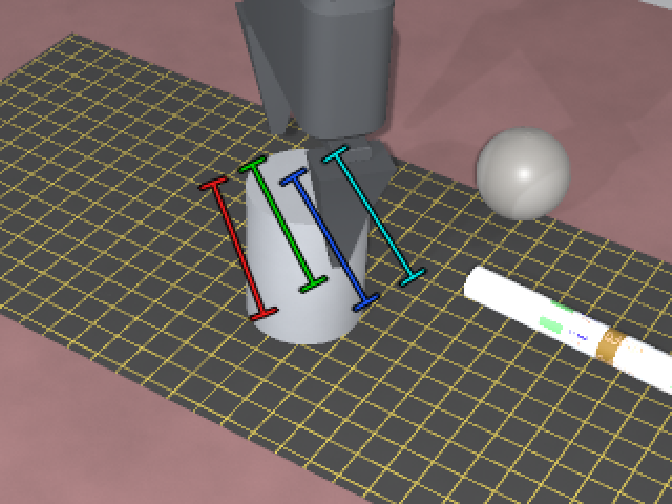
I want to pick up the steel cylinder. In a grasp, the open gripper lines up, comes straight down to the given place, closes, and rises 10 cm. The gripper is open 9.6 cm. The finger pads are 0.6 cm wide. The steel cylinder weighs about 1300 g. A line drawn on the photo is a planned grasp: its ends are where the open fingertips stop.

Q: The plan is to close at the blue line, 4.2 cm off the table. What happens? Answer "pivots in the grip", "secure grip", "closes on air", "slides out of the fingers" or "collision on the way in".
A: secure grip
